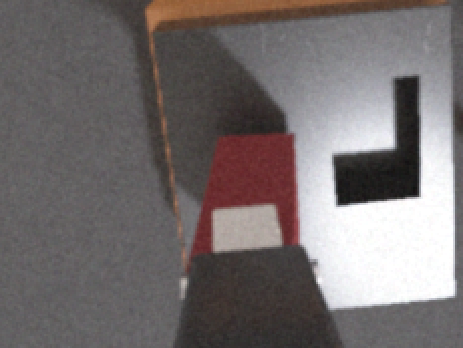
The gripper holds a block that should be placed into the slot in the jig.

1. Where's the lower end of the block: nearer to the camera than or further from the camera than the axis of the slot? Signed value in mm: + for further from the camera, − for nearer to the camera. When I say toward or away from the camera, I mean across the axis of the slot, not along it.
1

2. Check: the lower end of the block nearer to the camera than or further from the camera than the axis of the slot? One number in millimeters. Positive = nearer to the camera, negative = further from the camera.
-1

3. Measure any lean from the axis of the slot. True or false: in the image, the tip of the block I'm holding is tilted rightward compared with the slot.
True

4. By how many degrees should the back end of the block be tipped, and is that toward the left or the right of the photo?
6°, toward the right.

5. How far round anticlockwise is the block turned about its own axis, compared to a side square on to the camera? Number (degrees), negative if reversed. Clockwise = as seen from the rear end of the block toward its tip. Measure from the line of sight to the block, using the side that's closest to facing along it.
9

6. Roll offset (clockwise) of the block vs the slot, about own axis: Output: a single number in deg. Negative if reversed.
2

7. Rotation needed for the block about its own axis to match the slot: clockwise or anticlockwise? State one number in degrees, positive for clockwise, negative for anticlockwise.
-2

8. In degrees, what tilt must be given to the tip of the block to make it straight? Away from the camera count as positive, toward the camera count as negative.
+5°

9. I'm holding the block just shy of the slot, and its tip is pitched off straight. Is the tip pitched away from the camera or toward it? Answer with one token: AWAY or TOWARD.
TOWARD
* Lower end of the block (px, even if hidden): (261, 186)
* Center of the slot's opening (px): (376, 143)
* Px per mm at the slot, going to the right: 3.0
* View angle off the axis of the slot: 22 deg
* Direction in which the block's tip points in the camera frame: [0.02, -0.43, 0.90]
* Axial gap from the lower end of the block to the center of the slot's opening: 5 mm
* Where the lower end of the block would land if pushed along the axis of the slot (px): (260, 180)
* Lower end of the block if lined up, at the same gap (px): (378, 148)
